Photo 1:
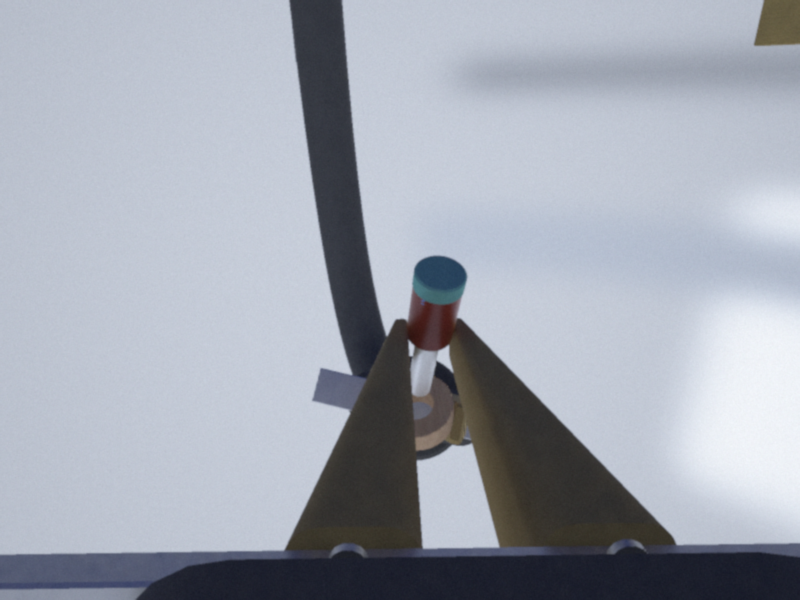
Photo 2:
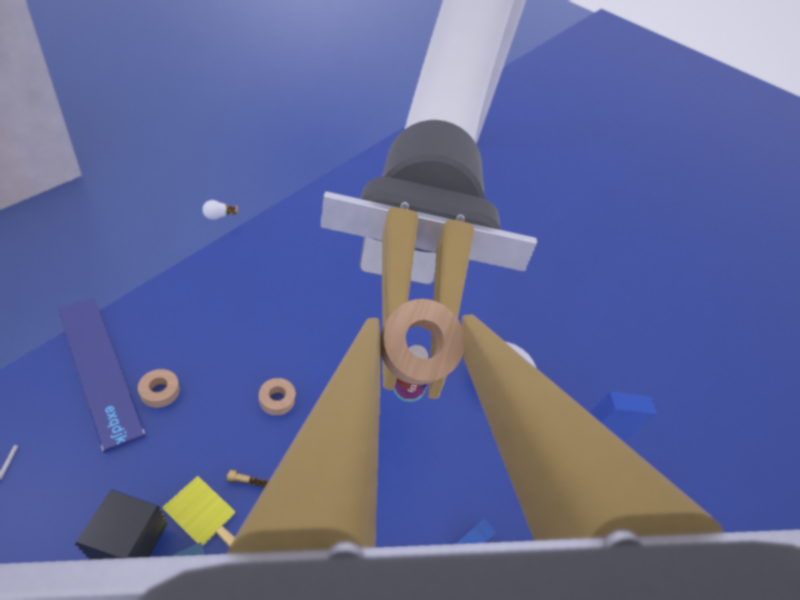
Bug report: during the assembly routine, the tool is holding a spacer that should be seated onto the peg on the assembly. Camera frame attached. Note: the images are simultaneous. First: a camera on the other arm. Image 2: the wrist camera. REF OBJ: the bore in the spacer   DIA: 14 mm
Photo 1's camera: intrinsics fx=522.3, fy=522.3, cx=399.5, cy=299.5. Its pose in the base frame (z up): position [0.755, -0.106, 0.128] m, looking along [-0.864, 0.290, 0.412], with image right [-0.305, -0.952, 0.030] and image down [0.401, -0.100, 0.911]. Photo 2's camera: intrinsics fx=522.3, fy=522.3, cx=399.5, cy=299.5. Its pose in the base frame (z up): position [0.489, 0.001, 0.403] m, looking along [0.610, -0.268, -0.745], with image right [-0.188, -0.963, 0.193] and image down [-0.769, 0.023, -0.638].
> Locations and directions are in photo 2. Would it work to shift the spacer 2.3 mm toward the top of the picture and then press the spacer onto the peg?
Not yet. That move goes the wrong way. Tilt the spacer's back end 10.4 degrees to the left and 2.8 degrees toward the top of the picture, pivoting on its leading end. Move the spacer 2.3 mm toward the bottom of the picture. Then guide it straight on.
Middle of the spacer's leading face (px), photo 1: (416, 403)
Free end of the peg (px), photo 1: (419, 387)
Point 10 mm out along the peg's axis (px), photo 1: (416, 401)
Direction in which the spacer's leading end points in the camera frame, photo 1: [-0.11, -0.67, -0.73]
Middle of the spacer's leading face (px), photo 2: (417, 344)
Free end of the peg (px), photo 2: (416, 356)
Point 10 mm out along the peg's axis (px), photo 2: (418, 349)
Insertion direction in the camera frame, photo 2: [-0.03, 0.34, 0.94]
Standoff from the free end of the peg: 8.0 mm
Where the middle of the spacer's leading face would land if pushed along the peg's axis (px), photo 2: (416, 350)
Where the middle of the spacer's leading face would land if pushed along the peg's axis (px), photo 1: (418, 392)
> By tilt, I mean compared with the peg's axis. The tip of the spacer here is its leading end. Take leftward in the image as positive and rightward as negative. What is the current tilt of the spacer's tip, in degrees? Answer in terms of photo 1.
10.4°
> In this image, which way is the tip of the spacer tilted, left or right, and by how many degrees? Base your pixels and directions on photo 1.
Left, 10.4 degrees
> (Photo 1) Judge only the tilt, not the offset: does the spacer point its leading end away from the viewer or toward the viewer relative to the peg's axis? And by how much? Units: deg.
Toward, 3.0 degrees
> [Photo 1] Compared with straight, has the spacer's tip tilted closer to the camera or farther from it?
Closer to the camera.
